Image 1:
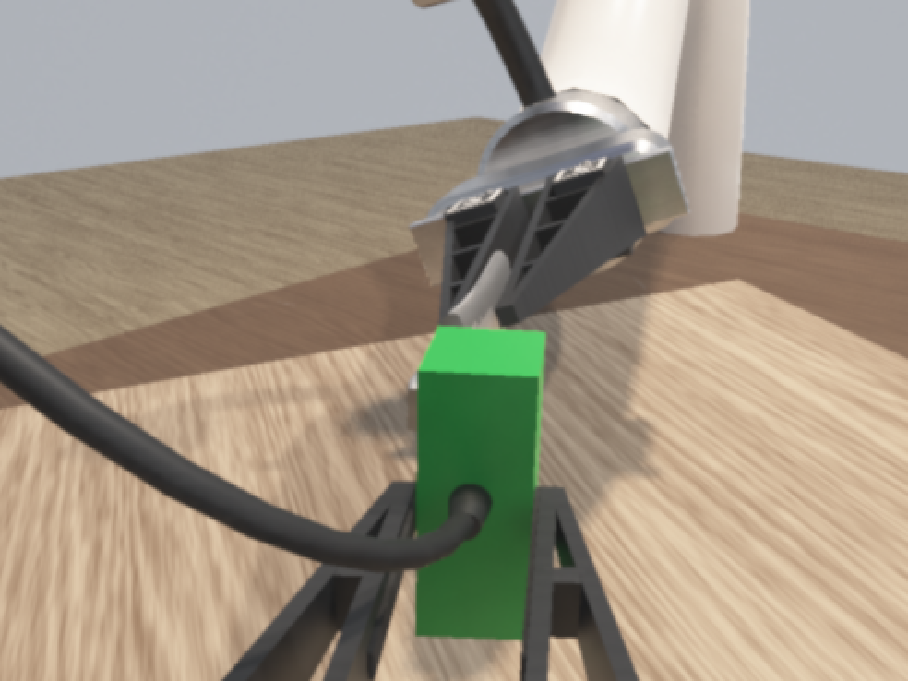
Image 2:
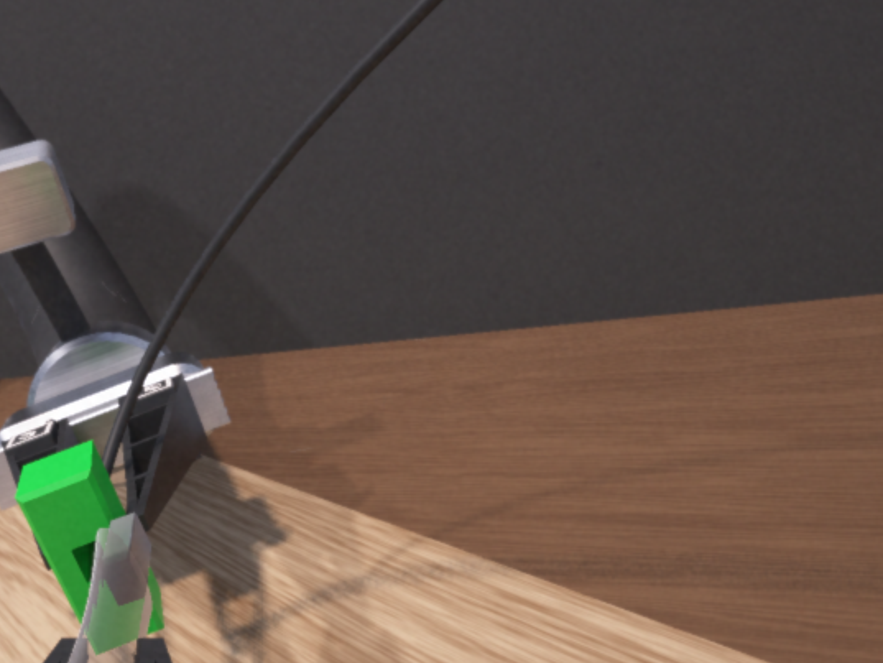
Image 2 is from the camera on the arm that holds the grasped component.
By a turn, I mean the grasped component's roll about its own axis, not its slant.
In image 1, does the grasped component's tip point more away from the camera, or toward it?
toward
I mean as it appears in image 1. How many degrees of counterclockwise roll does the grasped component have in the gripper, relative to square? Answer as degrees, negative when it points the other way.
-23
